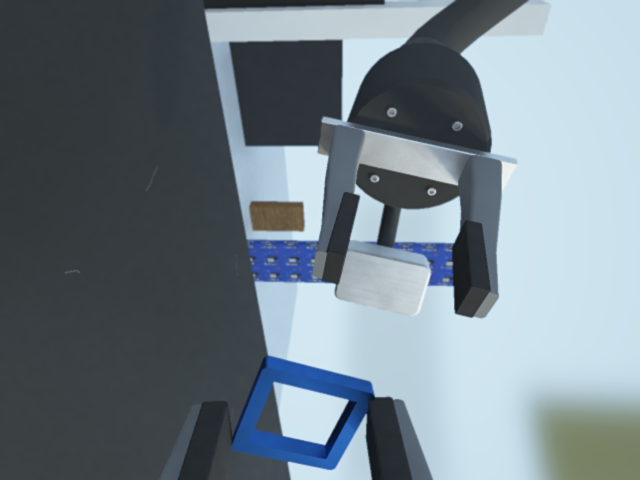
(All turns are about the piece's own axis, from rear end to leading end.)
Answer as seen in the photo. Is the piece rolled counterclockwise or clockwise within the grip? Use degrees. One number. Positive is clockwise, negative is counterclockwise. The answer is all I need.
+21
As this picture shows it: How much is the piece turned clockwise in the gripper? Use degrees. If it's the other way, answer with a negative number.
+21
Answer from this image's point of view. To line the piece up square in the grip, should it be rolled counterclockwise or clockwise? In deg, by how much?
Counterclockwise, 21°
